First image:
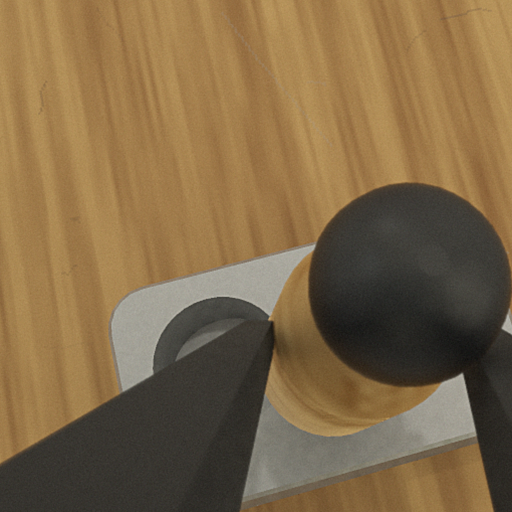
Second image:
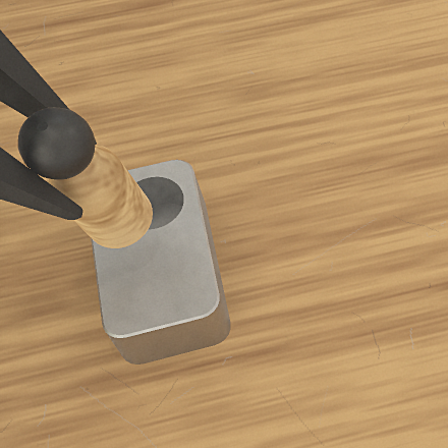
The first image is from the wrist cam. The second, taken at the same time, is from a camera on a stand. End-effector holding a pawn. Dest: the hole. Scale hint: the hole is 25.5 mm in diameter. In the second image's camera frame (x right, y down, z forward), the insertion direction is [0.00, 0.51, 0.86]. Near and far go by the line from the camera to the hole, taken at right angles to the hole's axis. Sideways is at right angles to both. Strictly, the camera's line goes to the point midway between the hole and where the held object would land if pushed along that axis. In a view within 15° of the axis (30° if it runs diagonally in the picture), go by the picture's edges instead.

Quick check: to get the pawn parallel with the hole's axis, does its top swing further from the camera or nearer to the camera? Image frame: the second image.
Further

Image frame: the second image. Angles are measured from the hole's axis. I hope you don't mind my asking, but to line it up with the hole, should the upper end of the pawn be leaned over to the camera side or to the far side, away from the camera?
Far side

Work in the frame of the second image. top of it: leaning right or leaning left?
left

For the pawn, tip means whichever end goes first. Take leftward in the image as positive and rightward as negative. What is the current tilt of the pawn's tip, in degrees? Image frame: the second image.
-6°

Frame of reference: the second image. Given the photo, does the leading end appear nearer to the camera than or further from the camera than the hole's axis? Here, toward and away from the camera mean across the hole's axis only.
Nearer

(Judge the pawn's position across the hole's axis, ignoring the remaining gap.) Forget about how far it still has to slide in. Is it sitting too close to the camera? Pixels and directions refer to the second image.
Yes

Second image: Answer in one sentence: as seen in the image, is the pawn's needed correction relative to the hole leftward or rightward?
Its needed correction is rightward.
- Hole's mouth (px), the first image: (220,362)
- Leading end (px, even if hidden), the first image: (332,360)
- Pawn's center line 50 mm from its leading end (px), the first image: (392,300)
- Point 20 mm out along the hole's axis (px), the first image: (205,342)
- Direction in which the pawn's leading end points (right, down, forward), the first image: [-0.18, 0.28, 0.94]
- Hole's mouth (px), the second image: (152,202)
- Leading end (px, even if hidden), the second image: (119,217)
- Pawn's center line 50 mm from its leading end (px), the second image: (68,156)
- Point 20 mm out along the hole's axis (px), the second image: (139,174)
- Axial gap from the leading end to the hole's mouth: 23.3 mm
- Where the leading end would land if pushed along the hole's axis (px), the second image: (136,249)
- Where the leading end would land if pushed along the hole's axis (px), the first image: (334,381)
